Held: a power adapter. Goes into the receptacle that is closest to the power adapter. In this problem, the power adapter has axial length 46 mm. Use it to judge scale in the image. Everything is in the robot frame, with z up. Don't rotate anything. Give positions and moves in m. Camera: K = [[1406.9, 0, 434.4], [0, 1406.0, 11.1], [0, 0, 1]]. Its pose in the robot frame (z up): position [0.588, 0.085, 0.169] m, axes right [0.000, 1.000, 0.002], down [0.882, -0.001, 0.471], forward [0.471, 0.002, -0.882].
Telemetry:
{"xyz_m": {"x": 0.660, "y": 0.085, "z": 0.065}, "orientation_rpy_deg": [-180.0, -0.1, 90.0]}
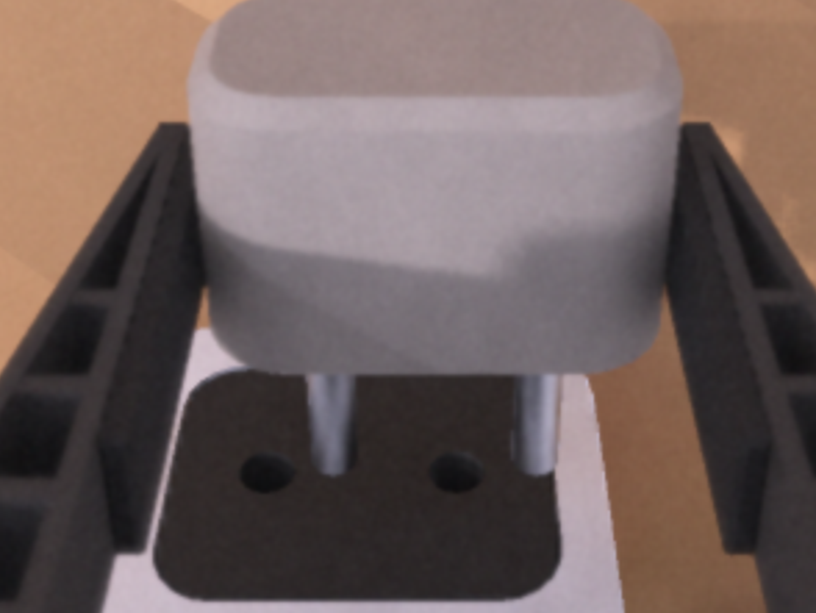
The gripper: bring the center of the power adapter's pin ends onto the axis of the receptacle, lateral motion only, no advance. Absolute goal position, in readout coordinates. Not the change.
{"x": 0.660, "y": 0.078, "z": 0.060}

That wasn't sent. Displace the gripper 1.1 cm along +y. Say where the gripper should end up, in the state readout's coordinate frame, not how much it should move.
{"x": 0.660, "y": 0.096, "z": 0.065}
